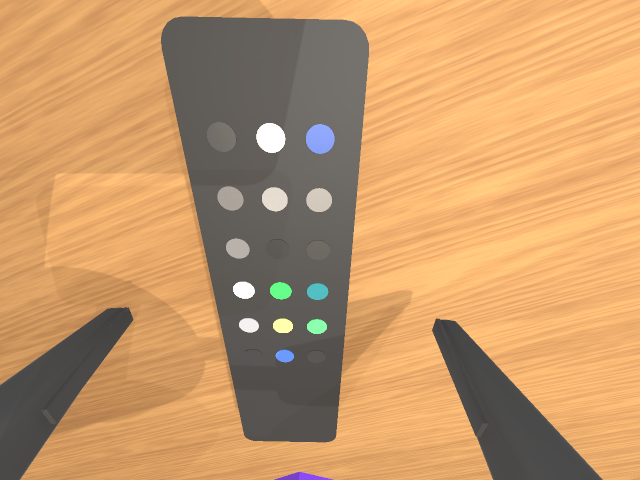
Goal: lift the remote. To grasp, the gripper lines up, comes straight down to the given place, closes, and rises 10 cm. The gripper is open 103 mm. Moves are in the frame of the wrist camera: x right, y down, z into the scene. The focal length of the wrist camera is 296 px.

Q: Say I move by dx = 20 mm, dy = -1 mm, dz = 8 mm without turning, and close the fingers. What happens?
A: It's held firmly, and lifts cleanly.

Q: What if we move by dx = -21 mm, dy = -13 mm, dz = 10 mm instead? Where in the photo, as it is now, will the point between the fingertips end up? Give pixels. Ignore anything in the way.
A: (229, 278)
